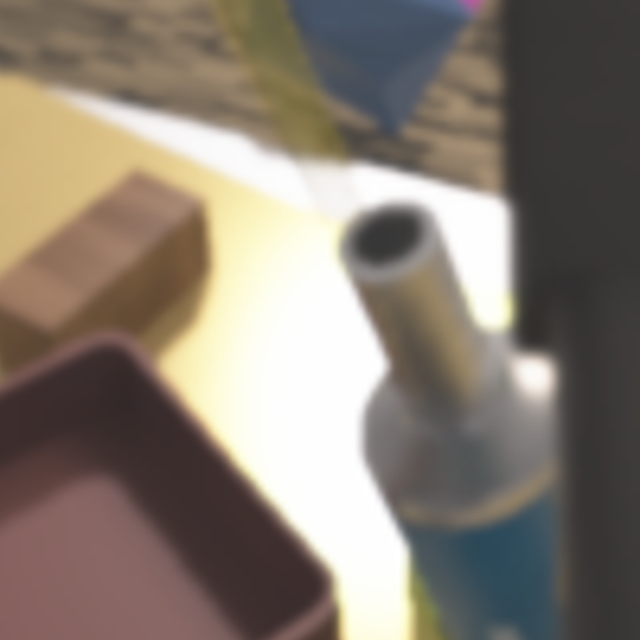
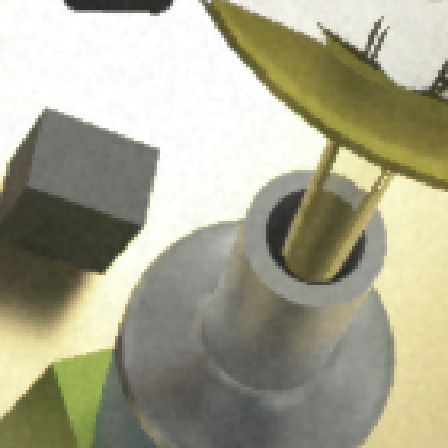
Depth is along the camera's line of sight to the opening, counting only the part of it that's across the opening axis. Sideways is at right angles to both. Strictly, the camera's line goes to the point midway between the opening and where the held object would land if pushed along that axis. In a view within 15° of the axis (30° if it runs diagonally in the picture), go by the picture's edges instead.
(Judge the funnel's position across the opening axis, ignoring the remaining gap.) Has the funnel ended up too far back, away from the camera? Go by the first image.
No
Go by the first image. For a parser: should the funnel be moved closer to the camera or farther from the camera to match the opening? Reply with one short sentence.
It should be moved farther from the camera.
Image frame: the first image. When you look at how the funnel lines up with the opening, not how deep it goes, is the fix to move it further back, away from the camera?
Yes
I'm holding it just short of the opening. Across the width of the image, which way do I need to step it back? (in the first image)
To the right.
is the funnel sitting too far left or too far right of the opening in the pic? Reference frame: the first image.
too far left
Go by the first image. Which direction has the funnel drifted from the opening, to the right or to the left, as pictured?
It has drifted to the left.
